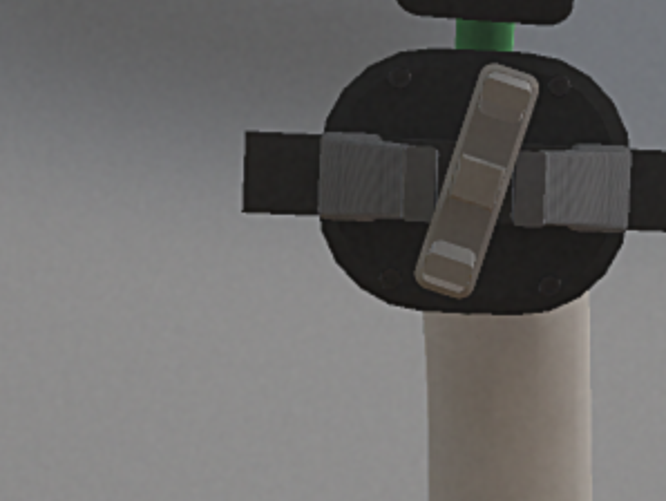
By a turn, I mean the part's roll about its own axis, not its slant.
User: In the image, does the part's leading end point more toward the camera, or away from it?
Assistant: toward
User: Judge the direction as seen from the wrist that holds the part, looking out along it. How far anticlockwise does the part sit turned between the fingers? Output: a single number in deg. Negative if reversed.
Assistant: 16
